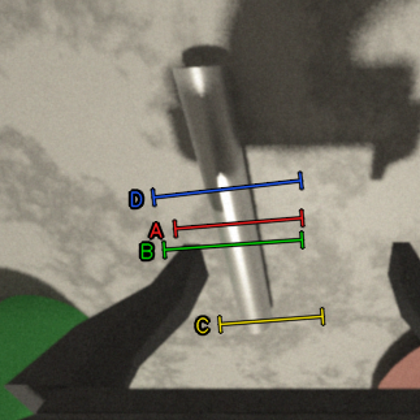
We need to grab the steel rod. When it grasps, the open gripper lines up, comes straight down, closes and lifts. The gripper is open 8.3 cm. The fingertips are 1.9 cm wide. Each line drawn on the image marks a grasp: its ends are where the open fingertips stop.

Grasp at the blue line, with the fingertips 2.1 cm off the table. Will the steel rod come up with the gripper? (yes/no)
no
